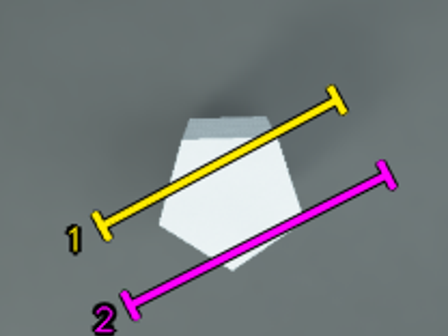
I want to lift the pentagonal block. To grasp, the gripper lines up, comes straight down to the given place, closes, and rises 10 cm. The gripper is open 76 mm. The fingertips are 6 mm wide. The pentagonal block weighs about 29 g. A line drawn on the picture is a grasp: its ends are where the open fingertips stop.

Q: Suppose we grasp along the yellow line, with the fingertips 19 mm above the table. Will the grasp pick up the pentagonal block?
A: Yes.
